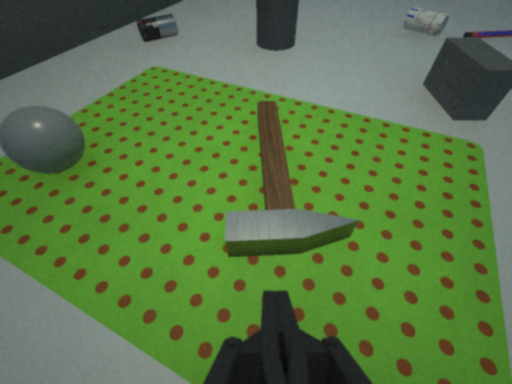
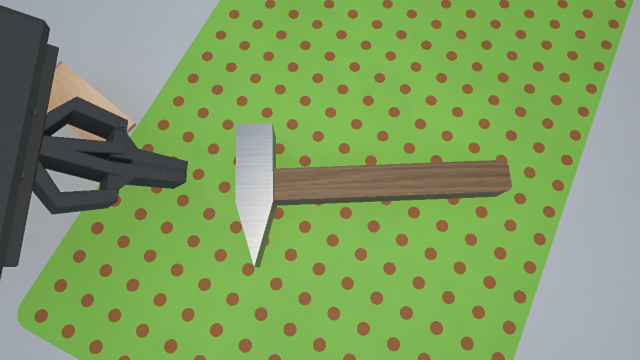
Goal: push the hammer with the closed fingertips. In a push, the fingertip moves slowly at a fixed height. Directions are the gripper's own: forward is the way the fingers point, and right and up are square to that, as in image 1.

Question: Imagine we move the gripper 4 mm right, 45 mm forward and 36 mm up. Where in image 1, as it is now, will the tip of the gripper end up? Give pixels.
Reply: [277, 225]

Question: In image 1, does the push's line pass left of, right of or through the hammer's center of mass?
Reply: Through it

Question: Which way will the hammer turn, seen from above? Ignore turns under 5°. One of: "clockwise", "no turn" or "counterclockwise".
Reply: no turn
